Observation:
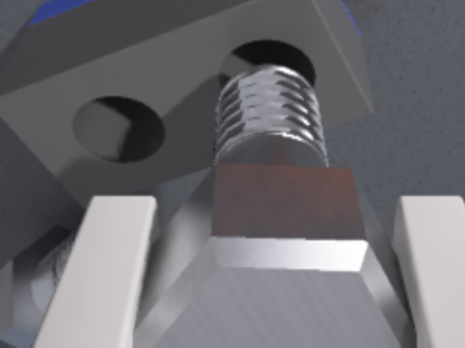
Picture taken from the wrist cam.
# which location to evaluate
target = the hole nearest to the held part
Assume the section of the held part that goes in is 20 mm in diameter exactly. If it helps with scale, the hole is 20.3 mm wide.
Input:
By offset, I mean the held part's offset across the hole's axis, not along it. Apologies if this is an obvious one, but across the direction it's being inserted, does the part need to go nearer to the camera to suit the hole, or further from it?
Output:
further
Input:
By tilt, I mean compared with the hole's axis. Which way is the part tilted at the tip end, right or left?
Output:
Left
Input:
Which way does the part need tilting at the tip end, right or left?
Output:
Right
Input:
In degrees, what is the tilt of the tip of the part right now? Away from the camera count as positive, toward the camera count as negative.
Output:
+10°
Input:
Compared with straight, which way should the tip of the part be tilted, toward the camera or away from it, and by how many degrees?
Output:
Toward the camera, 10°
